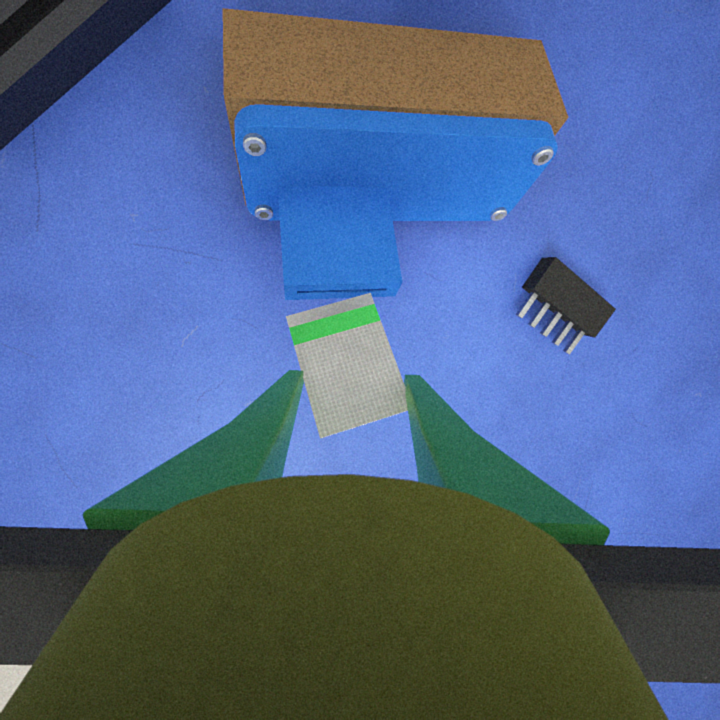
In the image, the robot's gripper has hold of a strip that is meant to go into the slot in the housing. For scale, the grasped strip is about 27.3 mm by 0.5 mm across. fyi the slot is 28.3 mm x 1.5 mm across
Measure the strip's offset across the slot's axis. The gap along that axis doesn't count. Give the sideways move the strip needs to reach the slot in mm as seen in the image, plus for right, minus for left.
+4.9 mm

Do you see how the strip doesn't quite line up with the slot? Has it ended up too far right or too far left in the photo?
It's ended up too far left.

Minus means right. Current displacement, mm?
4.9 mm

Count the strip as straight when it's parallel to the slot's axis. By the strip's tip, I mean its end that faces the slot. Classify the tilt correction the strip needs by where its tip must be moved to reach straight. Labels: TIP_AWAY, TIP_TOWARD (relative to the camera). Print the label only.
TIP_TOWARD

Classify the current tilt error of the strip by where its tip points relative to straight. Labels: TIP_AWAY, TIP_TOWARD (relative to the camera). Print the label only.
TIP_AWAY

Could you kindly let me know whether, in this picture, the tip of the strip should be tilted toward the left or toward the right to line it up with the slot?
The tip should be tilted toward the right.

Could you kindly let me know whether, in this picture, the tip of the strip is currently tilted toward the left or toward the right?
The tip is tilted toward the left.

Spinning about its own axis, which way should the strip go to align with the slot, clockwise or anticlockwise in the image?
It should go clockwise.

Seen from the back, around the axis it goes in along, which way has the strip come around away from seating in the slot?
Counterclockwise
